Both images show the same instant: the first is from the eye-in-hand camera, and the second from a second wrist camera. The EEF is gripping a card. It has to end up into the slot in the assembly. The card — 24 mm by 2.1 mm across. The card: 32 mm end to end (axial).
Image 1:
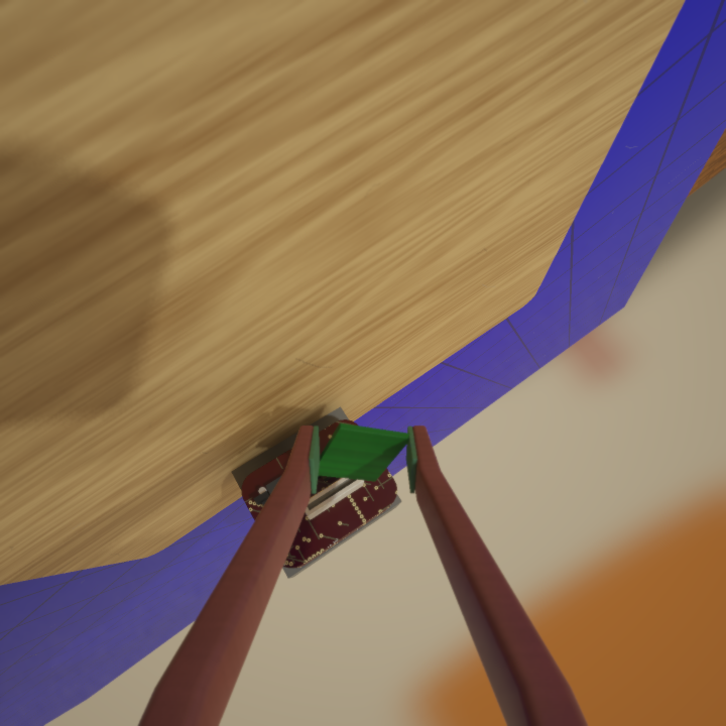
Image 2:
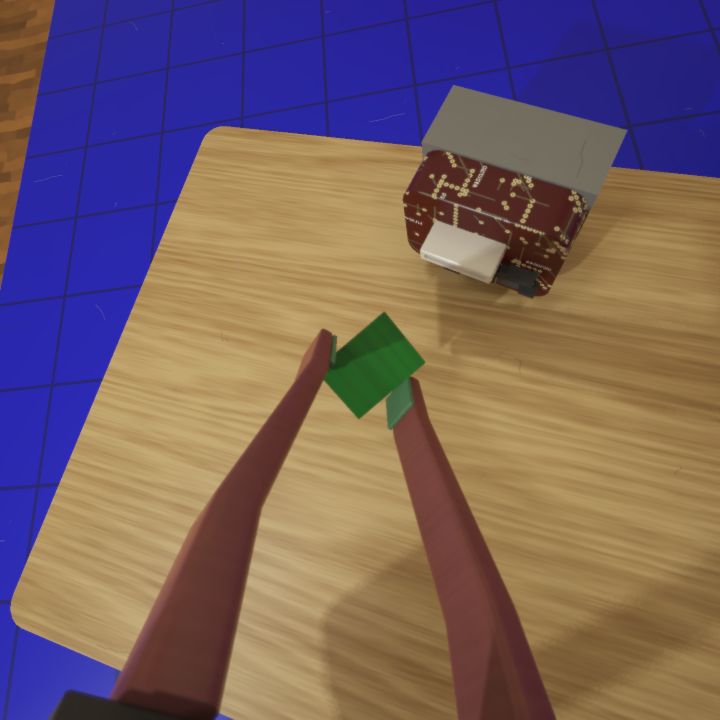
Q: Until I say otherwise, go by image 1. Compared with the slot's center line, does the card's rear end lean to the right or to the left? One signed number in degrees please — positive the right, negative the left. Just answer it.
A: 18
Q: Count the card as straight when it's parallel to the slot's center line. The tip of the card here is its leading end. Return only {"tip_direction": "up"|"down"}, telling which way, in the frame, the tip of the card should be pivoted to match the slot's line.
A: {"tip_direction": "up"}
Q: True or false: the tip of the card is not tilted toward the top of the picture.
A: True
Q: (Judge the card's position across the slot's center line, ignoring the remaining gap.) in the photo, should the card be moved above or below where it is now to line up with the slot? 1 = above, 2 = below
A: 2
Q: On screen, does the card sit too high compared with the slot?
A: Yes
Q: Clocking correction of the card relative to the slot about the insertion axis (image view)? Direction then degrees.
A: CCW 33 deg
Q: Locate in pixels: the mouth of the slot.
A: [332, 492]
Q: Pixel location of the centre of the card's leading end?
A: [343, 475]
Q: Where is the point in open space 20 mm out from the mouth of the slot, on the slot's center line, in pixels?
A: [332, 484]
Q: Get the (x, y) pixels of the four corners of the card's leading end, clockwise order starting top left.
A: [311, 469], [374, 476], [374, 481], [311, 474]
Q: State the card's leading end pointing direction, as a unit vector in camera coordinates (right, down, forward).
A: [-0.35, 0.61, 0.71]
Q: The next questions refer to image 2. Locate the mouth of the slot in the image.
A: [454, 267]
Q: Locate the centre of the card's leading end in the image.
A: [405, 337]
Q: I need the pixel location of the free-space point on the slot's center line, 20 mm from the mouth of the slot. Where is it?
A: [431, 313]
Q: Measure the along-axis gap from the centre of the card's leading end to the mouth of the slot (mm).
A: 33 mm
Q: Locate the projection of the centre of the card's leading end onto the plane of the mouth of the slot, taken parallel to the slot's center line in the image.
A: [444, 261]
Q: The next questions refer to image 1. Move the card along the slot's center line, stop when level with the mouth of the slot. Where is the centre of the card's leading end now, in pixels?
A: [343, 489]
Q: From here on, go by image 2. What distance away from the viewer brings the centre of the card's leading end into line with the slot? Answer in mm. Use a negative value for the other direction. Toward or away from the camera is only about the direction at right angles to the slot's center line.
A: 0
